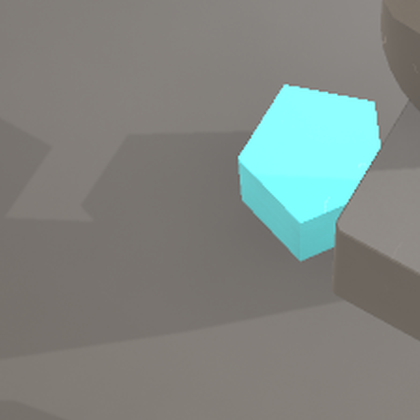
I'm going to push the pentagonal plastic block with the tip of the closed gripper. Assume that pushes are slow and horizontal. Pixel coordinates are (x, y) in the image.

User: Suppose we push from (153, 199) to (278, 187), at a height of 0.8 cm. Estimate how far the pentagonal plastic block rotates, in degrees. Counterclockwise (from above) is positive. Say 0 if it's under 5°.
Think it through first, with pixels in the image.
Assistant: In the image, it goes mostly right.
The center of mass is at (315, 172). Projected to the push's height, it's at (315, 183).
The push's line passes through the center of mass.
Pushing right, through the center of mass, slides it with almost no turn.
Answer: 0
